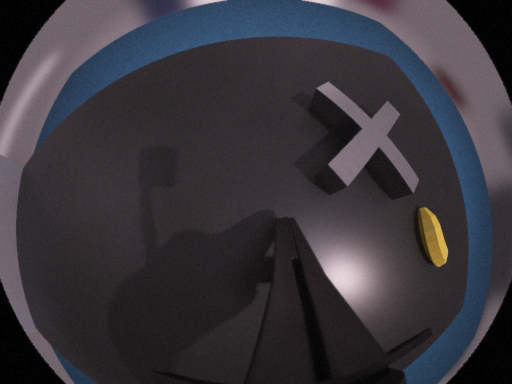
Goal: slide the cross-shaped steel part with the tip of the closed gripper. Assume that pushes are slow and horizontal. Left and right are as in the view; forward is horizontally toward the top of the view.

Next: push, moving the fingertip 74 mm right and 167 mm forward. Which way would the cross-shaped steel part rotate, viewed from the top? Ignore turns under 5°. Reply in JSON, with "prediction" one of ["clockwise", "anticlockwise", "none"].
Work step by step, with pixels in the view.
The push goes from [284, 224] to [331, 84].
In the view, it goes mostly up.
The center of mass is at [366, 140].
The push's line passes left of the center of mass.
Pushing up, left of the center of mass, turns it clockwise.
Answer: {"prediction": "clockwise"}

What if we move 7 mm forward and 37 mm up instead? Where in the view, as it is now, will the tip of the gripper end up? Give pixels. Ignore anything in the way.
[294, 210]
